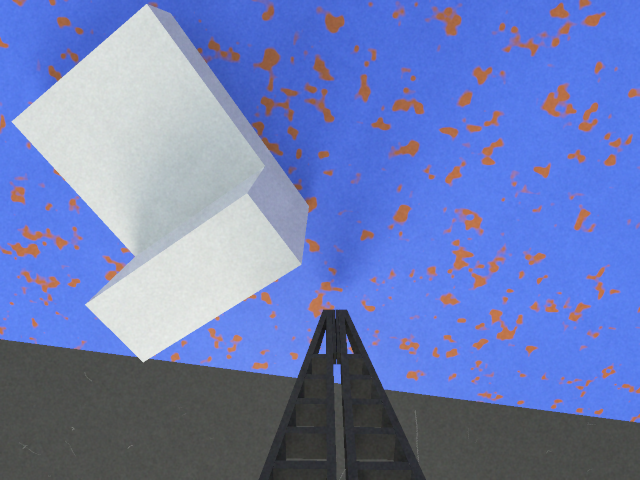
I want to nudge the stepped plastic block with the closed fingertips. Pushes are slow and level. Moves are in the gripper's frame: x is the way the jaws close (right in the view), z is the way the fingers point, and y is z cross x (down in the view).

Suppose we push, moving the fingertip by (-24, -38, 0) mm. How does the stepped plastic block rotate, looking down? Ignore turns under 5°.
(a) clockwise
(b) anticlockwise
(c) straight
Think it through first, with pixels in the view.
The push goes from (335, 314) to (264, 212).
In the view, it goes mostly up.
The center of mass is at (185, 196). Projected to the push's height, it's at (192, 189).
The push's line passes right of the center of mass.
Pushing up, right of the center of mass, turns it counterclockwise.
Answer: b

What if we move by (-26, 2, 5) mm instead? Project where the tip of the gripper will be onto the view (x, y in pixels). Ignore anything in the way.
(266, 311)

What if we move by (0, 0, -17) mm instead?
(336, 342)

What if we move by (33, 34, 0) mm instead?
(418, 390)

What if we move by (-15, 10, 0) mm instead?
(293, 337)

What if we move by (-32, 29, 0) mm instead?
(249, 379)

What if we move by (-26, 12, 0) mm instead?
(263, 342)
